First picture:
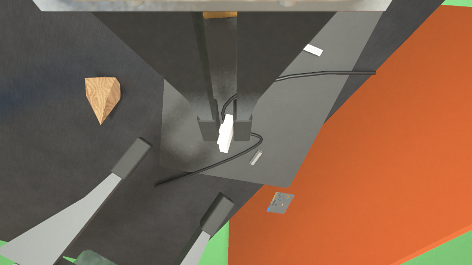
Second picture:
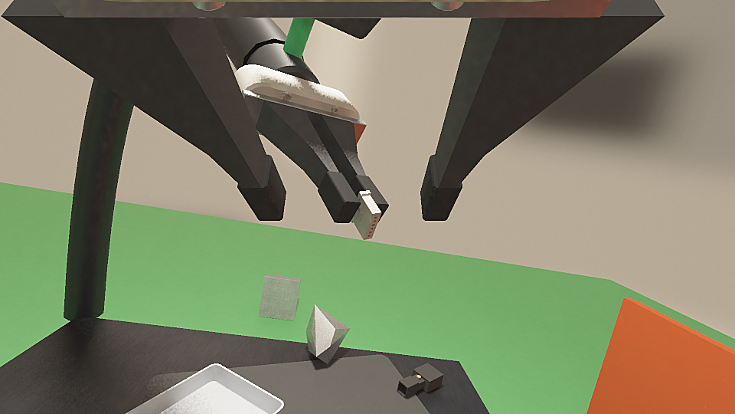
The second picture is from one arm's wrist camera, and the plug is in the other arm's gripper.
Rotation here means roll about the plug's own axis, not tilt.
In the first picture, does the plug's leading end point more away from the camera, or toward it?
Away

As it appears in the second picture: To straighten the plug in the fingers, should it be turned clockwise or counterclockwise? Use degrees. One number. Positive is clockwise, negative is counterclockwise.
14
